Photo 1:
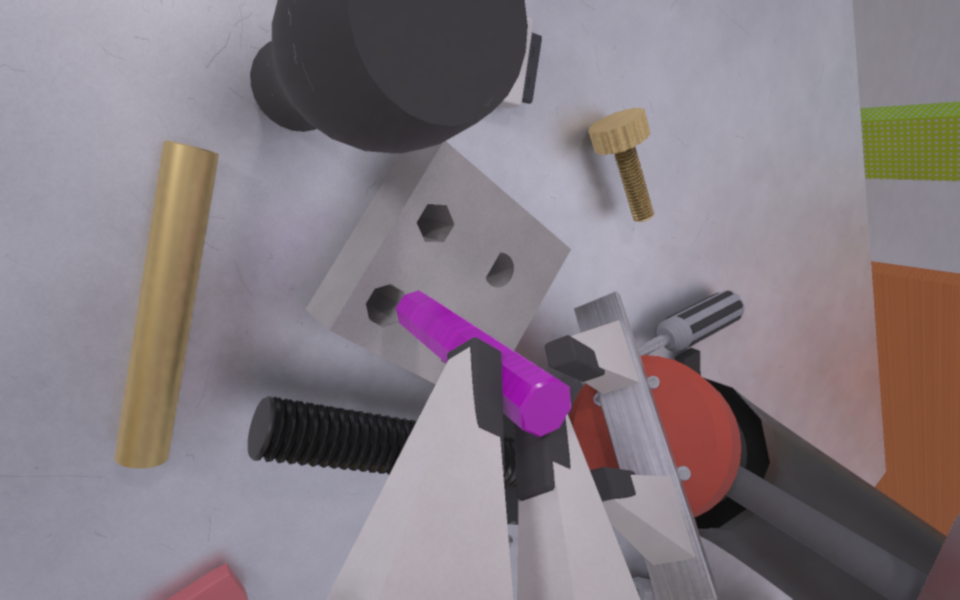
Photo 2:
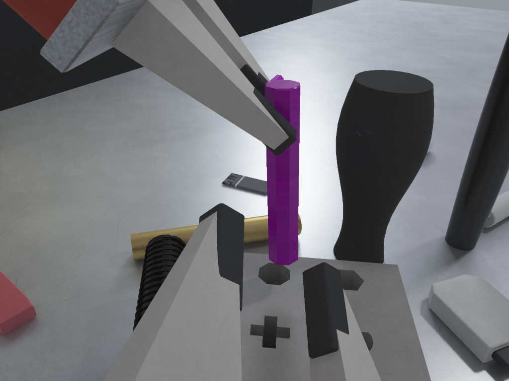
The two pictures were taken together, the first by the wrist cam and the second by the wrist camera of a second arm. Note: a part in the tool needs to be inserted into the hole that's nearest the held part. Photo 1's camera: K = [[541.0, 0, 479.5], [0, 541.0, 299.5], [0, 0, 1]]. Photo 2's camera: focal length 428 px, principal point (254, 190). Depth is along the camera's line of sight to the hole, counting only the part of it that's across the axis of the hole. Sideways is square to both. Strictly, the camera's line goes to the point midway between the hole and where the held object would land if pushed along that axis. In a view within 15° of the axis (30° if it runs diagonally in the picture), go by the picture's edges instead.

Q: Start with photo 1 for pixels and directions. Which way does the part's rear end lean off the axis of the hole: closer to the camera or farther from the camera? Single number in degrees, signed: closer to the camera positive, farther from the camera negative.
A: 2
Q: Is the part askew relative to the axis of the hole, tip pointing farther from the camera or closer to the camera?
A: farther
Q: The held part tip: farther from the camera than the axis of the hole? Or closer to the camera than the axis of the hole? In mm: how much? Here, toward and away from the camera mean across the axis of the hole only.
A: 2.8 mm farther
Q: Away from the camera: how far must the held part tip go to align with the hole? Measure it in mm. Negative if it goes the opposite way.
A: -2.8
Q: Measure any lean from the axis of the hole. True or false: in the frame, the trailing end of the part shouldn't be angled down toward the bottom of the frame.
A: True
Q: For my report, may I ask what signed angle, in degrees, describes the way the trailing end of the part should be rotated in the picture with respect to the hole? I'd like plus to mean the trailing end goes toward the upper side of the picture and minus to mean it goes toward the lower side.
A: +4°
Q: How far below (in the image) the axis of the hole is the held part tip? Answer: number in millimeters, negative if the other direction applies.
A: -3.1
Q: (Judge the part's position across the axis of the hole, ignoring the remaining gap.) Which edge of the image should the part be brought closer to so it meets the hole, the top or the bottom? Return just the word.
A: bottom
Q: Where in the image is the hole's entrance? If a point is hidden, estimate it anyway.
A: (386, 305)
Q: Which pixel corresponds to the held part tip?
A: (414, 309)
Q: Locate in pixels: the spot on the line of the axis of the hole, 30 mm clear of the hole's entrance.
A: (429, 330)
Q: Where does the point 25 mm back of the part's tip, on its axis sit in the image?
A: (448, 335)
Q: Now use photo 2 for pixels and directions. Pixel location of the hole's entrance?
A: (274, 273)
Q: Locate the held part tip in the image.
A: (283, 256)
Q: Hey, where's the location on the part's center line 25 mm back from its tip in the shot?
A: (283, 204)
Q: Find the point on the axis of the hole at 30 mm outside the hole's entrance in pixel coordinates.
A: (278, 216)
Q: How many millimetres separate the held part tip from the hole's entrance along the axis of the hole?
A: 12.0 mm
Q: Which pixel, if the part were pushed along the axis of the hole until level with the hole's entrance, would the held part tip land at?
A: (281, 278)
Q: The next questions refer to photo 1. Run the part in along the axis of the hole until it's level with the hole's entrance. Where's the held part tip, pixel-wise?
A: (398, 301)
